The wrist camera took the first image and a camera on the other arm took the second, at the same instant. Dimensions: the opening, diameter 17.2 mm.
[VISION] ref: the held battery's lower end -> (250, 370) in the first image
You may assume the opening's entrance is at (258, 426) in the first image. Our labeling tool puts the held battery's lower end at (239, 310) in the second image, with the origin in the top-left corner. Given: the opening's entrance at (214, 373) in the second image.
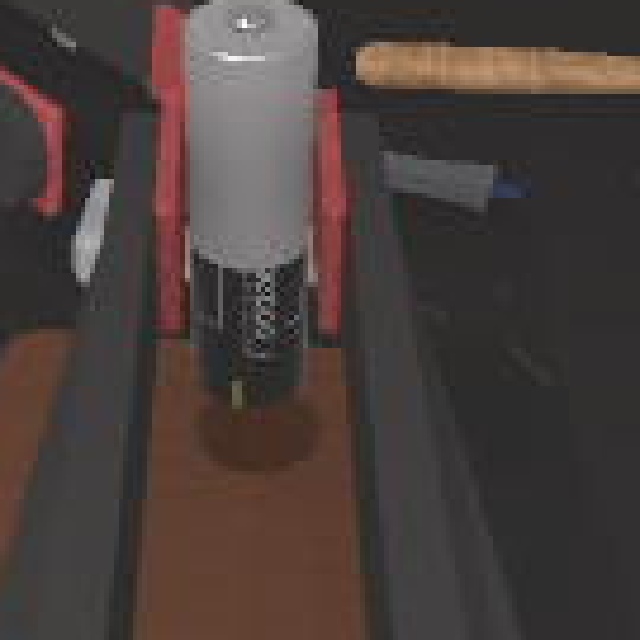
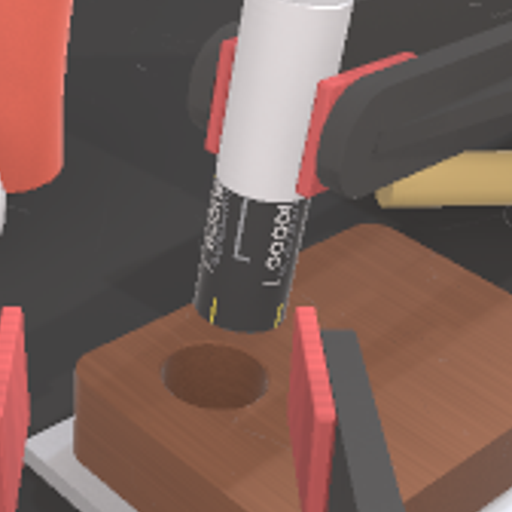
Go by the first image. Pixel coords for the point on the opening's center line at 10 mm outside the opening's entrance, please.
(258, 367)
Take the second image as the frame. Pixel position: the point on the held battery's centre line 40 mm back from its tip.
(287, 60)
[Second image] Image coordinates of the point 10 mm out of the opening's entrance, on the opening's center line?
(220, 323)
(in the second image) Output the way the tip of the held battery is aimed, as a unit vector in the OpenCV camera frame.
[-0.13, 0.81, 0.57]
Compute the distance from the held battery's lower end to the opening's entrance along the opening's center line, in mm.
11.7 mm
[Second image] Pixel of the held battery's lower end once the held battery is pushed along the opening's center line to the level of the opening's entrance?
(231, 369)
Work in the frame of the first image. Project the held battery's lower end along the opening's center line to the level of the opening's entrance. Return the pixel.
(249, 440)
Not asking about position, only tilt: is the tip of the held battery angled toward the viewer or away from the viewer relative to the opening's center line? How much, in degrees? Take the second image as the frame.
toward, 4 degrees
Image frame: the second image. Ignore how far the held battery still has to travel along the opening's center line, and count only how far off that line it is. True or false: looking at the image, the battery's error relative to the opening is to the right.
True
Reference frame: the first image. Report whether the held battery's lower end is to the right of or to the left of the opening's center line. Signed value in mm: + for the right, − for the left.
-1.1
